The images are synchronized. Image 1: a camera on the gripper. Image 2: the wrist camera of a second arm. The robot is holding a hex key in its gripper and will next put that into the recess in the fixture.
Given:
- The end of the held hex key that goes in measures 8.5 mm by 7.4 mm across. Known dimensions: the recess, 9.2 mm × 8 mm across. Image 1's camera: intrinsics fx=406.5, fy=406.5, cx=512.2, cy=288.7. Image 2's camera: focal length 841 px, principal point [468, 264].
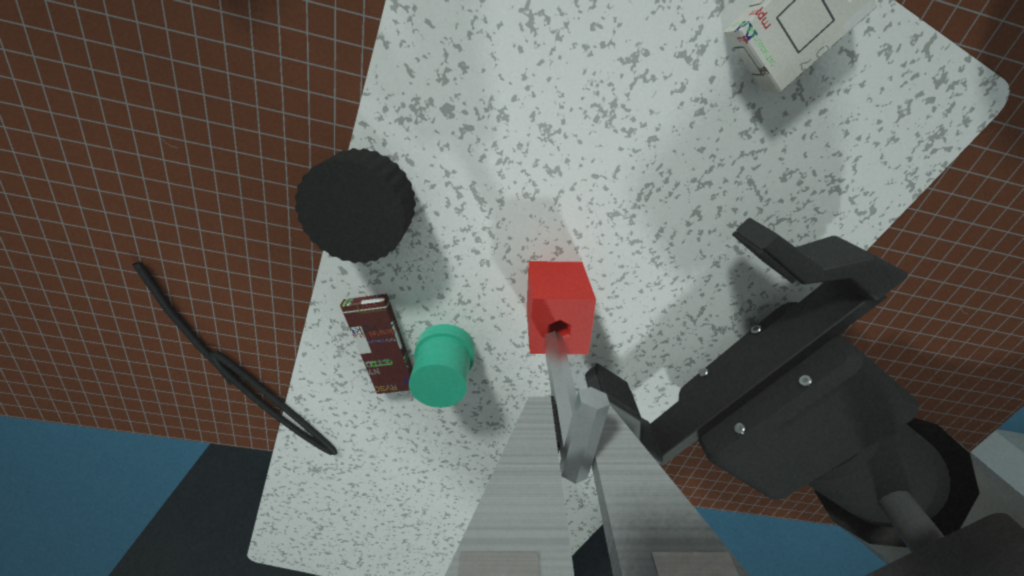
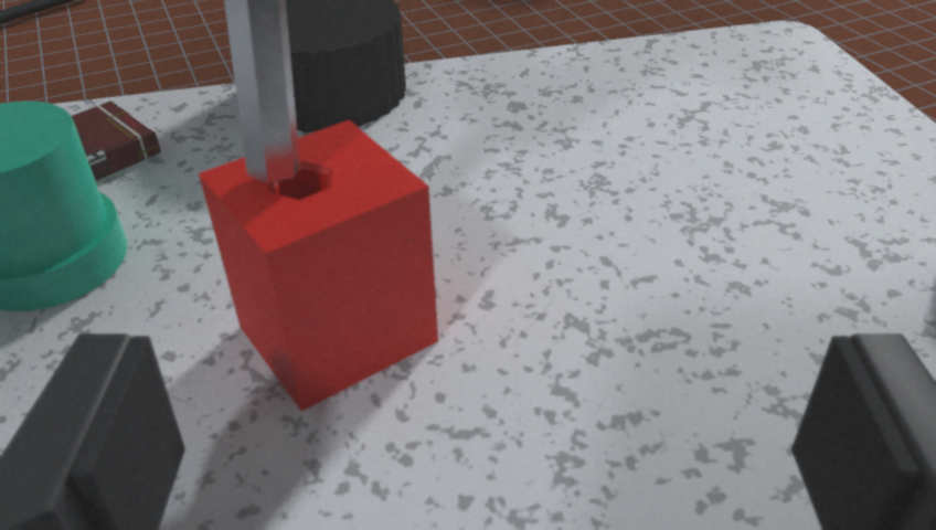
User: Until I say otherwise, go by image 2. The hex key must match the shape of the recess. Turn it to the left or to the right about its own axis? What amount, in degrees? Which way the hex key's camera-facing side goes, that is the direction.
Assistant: Right, 7°
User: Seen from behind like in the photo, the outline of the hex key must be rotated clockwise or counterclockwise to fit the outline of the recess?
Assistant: counterclockwise
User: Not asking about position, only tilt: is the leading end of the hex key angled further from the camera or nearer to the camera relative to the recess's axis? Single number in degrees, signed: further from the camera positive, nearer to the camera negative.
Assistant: -2
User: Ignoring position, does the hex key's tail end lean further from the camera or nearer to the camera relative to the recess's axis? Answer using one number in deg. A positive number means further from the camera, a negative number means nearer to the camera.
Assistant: 2
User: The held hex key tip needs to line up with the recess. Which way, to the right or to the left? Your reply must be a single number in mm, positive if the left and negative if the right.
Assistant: -4
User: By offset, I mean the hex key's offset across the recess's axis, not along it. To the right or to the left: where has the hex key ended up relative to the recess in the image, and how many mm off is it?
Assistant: To the left, 4 mm
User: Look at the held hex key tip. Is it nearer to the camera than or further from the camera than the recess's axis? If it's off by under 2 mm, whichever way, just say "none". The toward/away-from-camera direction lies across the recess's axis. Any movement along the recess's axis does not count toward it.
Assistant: none
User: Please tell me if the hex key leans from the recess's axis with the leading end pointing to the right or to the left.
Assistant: Left
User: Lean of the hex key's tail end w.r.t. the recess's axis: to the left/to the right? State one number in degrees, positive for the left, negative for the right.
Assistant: -4
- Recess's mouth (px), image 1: [559, 330]
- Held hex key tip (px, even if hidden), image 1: [553, 339]
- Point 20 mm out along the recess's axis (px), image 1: [565, 361]
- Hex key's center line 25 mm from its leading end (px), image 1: [560, 375]
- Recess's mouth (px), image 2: [301, 179]
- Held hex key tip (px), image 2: [274, 171]
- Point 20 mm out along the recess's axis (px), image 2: [280, 64]
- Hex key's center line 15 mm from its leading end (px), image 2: [264, 84]
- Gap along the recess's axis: 2 mm
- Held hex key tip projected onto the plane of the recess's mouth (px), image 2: [275, 180]
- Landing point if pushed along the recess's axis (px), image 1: [552, 336]
